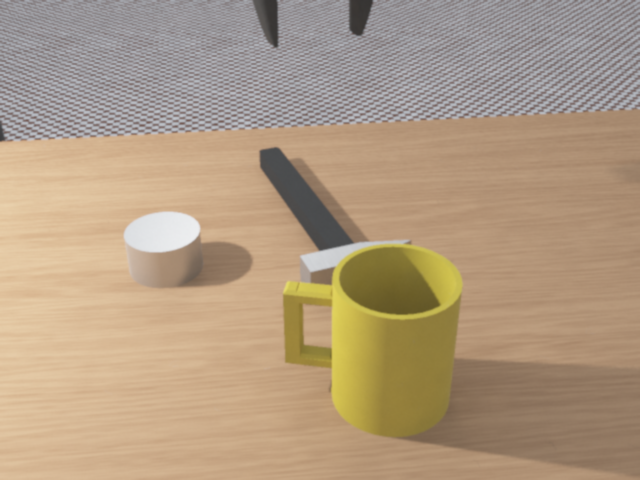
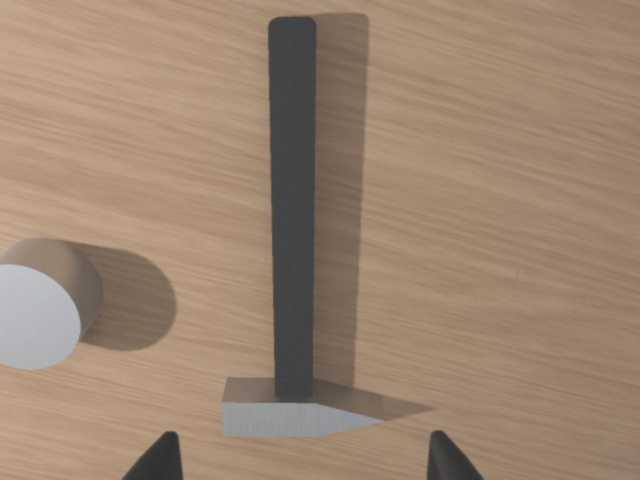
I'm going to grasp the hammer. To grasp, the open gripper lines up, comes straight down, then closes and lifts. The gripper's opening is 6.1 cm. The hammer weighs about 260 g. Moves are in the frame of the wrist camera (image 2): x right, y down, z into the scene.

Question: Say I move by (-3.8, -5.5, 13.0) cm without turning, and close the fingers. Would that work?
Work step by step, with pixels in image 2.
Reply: Open fingertips: (166, 237) and (296, 237)
Their height above the table: 0.6 cm
Way in: a finger hits the hammer at (296, 230).
Answer: No.

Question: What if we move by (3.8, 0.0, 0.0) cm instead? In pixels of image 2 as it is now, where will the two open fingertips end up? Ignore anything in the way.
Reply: (334, 457) and (581, 456)

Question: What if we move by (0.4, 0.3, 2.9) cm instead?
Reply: (218, 430) and (423, 429)

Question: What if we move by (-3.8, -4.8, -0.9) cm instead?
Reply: (10, 265) and (273, 265)

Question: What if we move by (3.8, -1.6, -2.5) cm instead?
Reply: (340, 426) and (639, 425)
